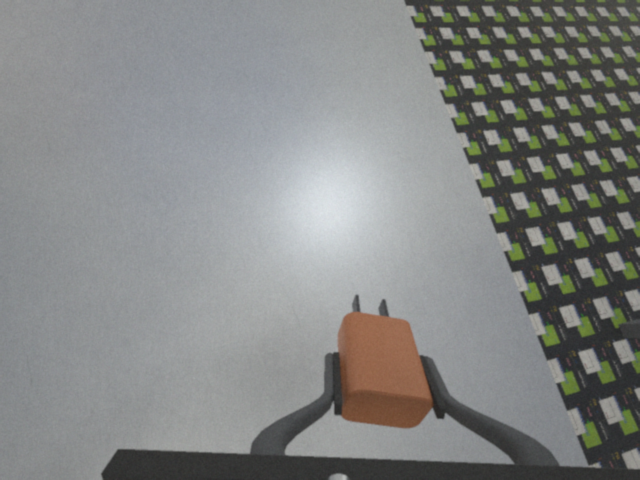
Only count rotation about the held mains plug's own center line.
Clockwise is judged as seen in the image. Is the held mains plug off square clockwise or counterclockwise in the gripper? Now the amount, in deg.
Clockwise, 10°
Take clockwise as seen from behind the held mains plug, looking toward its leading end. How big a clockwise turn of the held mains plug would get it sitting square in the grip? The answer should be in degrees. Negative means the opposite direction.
-10
